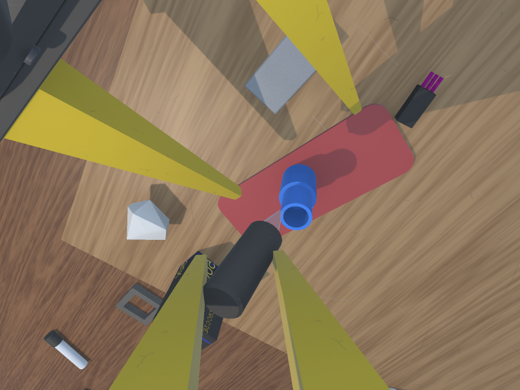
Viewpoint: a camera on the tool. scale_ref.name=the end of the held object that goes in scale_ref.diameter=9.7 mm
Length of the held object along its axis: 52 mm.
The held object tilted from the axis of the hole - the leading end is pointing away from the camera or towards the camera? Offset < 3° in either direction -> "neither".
neither

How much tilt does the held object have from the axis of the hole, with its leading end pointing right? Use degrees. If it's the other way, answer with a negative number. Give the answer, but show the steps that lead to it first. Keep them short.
Leading end at [280, 212]
50 mm back along its center line: [223, 298]
If it were straight, that would be at [265, 304]
The difference has a component of 42.8 px left
At about 3.38 px/mm, that's 42.8 / 3.38 = 12.7 mm
Its tail end leans asin(12.7 / 50) = 15° that way, so its leading end points right
Final answer: 15

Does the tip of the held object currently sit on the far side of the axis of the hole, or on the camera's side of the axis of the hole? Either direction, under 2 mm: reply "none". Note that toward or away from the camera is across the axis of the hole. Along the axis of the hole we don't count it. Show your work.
Leading end at [280, 212], hole at [295, 217]
Gap along the axis ≈ 15.0 mm
Pushed straight in, it lands at [283, 194]
Its miss has a component of 20.8 px towards the camera
Scale that way ≈ 1.83 px/mm
Offset = 20.8 / 1.83 = 11.4 mm
Final answer: camera's side

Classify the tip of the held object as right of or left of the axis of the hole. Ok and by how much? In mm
left, 7.0 mm

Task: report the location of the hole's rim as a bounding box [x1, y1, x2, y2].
[283, 206, 308, 227]

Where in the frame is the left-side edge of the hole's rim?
[283, 215]

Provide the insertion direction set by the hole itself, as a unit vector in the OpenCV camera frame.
[0.13, -0.49, 0.86]
